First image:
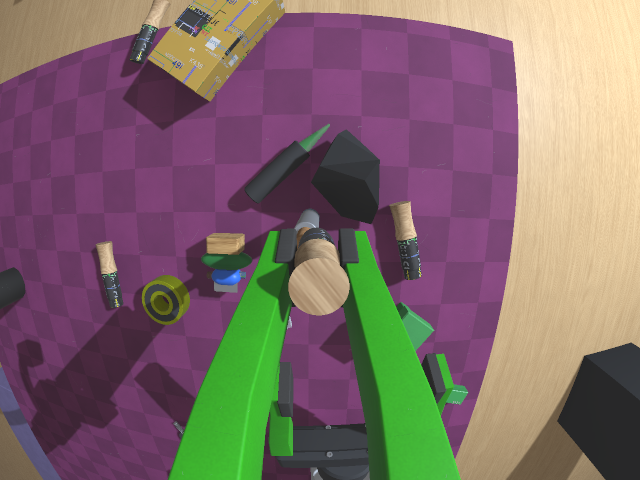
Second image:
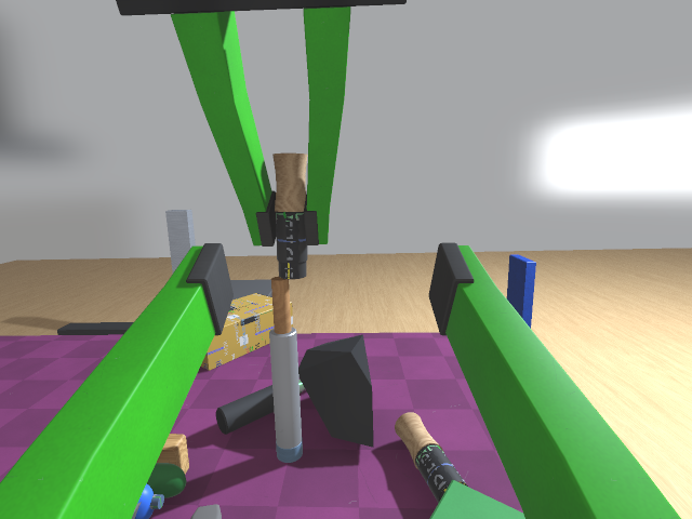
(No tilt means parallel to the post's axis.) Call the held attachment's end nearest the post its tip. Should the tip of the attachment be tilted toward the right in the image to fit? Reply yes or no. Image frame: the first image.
yes

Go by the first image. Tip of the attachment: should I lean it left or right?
Right.

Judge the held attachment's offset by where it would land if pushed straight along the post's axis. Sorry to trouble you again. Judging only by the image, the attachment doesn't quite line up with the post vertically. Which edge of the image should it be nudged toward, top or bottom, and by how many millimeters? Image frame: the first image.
Bottom, 1.9 mm

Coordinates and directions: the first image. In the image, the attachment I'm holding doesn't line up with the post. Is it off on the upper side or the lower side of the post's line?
upper

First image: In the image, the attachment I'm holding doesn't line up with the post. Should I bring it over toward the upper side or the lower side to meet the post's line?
lower

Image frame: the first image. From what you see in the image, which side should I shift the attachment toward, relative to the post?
The left

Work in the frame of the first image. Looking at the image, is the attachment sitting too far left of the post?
No

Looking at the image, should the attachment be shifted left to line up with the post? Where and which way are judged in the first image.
Yes
